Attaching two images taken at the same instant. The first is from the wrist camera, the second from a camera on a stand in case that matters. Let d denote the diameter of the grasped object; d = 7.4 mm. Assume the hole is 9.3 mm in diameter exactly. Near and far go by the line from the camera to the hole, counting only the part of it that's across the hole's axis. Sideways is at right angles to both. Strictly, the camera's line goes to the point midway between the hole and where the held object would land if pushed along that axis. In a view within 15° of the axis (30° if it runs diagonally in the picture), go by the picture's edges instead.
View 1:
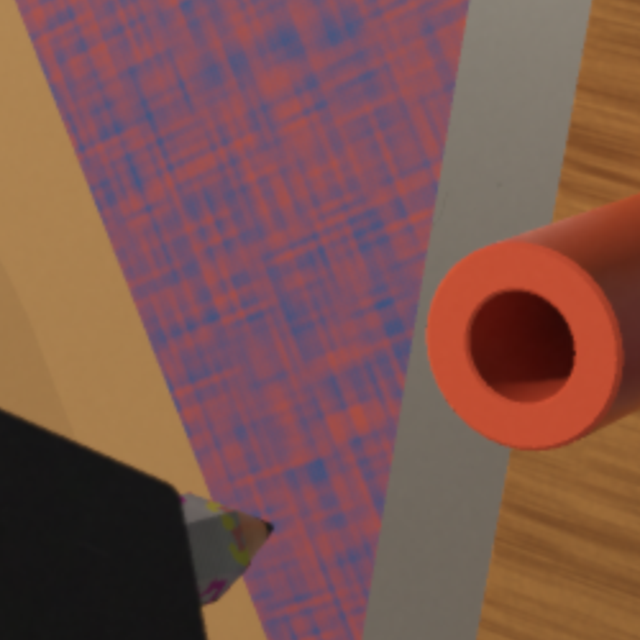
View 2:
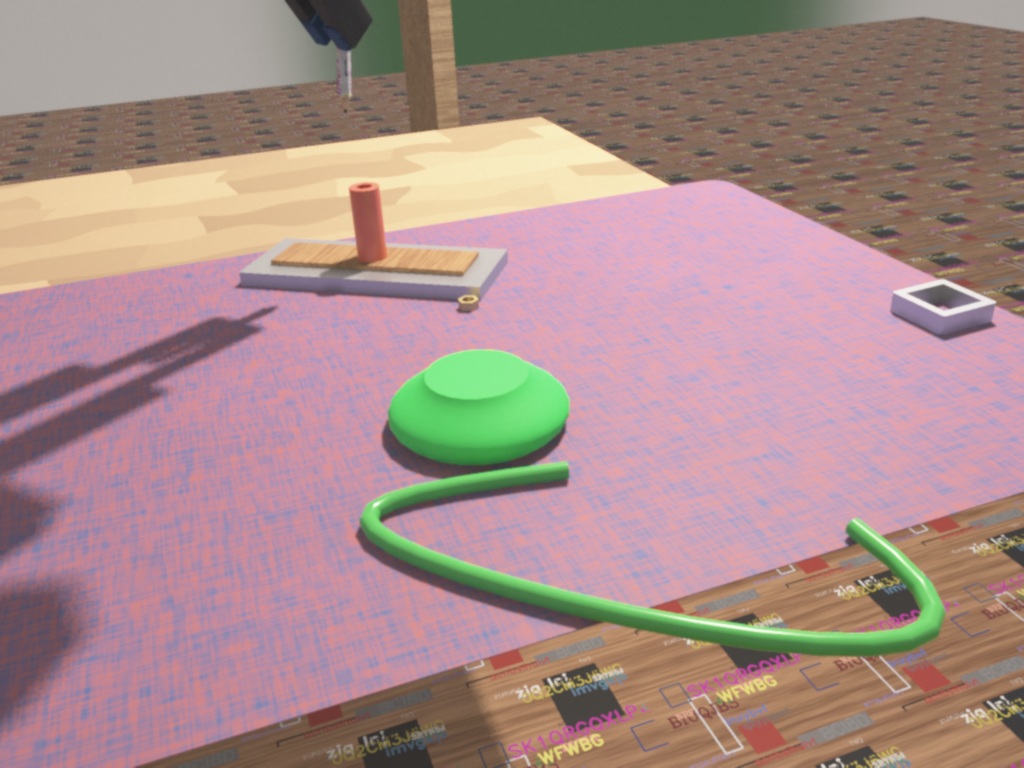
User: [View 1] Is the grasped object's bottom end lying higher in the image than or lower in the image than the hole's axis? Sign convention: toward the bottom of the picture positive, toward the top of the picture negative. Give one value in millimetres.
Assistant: 4.7
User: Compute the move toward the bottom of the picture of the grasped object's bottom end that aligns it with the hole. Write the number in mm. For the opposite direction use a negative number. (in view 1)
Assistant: -4.7
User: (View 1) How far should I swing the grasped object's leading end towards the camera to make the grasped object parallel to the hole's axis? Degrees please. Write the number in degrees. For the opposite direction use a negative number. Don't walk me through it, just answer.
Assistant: 5.4
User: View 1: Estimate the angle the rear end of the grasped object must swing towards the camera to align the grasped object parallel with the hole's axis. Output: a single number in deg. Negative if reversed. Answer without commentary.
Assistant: -5.4
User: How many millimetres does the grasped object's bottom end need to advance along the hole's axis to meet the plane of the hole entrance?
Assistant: 40.5 mm
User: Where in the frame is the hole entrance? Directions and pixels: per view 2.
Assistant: (363, 186)
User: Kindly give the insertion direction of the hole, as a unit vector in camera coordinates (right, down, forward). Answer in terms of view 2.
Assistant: [0.04, 0.87, 0.48]
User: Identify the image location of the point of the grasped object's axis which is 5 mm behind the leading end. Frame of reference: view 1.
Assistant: (233, 537)
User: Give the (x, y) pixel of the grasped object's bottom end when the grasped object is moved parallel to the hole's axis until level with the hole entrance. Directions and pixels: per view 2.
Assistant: (354, 186)
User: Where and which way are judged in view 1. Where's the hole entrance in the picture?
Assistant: (520, 347)
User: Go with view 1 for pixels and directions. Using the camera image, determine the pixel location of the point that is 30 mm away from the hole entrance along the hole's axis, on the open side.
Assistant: (335, 425)
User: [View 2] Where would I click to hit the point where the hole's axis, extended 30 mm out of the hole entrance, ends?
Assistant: (357, 132)
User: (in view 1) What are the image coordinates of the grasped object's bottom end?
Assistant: (268, 527)
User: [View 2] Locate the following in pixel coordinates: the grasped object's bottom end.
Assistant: (345, 113)
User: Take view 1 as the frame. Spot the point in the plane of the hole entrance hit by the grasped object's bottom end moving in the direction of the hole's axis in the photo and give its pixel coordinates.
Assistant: (528, 408)
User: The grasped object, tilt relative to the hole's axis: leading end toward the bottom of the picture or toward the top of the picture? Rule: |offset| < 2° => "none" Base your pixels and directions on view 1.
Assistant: down
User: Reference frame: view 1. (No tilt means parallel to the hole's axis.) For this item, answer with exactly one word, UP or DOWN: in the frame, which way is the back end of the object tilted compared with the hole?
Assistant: UP
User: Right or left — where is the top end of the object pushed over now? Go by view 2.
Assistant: It is pushed over to the right.
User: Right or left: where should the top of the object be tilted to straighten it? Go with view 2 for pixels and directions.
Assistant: left
